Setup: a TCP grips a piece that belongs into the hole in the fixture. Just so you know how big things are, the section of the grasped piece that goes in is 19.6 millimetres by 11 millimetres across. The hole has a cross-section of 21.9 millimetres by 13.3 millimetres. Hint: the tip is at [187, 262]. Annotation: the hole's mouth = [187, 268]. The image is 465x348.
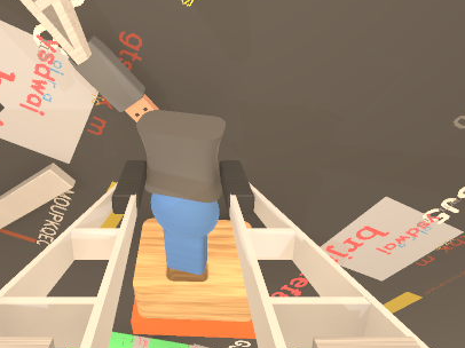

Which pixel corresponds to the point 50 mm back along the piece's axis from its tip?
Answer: [183, 190]
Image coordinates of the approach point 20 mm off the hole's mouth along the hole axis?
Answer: [187, 246]
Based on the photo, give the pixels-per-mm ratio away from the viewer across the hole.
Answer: 1.7
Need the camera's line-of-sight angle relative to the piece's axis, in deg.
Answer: 35°
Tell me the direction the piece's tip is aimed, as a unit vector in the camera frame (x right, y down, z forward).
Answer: [0.03, 0.83, 0.55]
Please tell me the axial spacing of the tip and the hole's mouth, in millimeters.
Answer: 10.1 mm
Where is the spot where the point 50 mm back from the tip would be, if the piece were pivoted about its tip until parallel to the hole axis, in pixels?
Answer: [186, 194]
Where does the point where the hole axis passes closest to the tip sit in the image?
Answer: [187, 257]
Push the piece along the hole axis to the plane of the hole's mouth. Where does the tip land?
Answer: [187, 273]
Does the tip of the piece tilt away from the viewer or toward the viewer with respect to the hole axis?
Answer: toward
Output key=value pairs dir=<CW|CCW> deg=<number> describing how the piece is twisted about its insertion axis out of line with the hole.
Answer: dir=CW deg=13
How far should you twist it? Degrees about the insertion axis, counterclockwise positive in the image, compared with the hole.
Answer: +13
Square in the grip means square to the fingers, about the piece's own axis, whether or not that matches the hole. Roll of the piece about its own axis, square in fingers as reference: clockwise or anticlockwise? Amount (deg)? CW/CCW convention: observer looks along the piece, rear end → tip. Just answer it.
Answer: clockwise, 16°
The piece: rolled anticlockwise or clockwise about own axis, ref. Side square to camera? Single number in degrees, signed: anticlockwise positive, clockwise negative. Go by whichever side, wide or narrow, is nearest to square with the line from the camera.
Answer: -18
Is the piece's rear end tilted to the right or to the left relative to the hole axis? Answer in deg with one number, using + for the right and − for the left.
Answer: -1
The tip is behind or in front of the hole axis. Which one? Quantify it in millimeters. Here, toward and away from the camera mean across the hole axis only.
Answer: in front, 2.7 mm
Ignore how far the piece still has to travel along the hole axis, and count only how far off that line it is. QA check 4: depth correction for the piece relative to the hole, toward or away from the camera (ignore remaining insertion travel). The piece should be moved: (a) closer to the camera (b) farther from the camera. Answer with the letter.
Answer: b
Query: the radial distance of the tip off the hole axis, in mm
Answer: 2.7 mm
